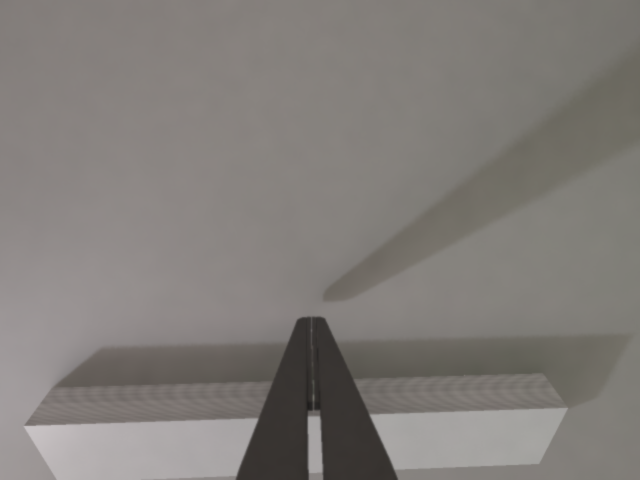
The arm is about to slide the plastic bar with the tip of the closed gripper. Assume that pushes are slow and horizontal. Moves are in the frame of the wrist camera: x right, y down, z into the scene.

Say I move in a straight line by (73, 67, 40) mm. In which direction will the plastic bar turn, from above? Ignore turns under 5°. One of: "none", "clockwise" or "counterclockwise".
clockwise

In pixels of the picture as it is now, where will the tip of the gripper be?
(466, 443)

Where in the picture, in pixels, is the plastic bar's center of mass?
(304, 427)
